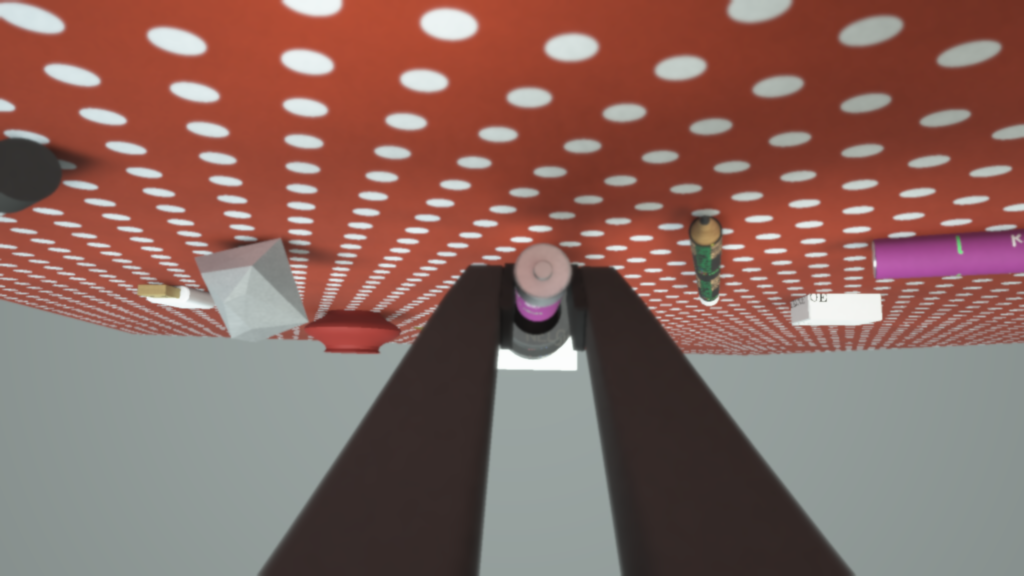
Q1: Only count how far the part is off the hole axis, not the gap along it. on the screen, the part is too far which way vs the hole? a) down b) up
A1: b
